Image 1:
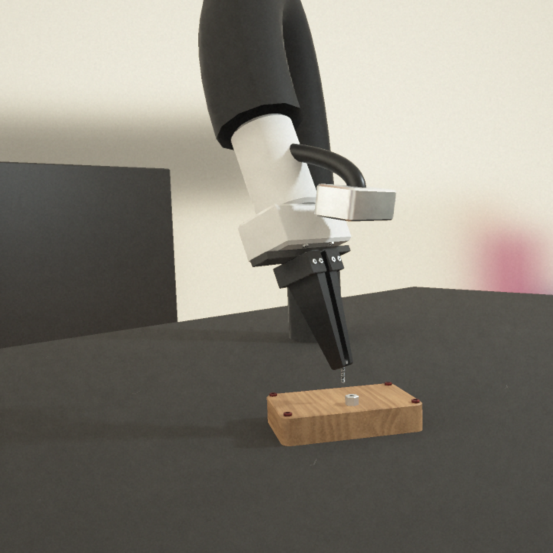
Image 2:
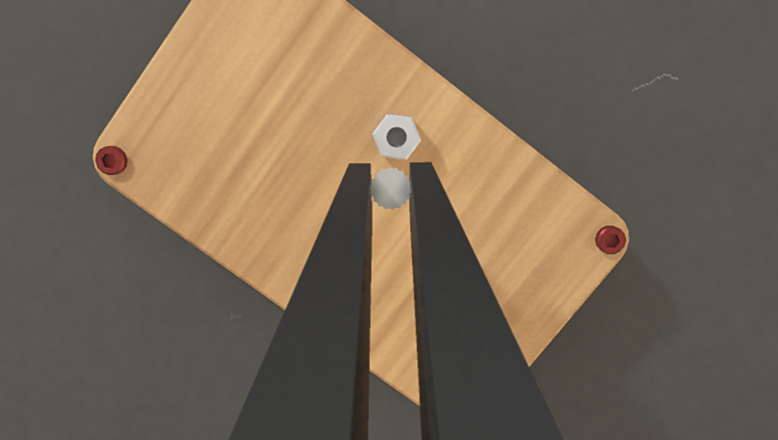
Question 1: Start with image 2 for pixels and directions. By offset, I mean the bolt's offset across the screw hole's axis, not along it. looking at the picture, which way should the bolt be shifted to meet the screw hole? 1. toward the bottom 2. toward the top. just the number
2
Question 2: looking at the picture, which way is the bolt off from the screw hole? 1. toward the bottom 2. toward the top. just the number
1
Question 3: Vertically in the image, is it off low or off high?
Low
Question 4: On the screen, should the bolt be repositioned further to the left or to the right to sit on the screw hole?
It should be repositioned further to the right.
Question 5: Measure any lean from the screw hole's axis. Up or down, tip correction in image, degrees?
Up 3°
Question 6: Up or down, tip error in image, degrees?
Down 3°
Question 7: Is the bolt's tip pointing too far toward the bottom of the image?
Yes
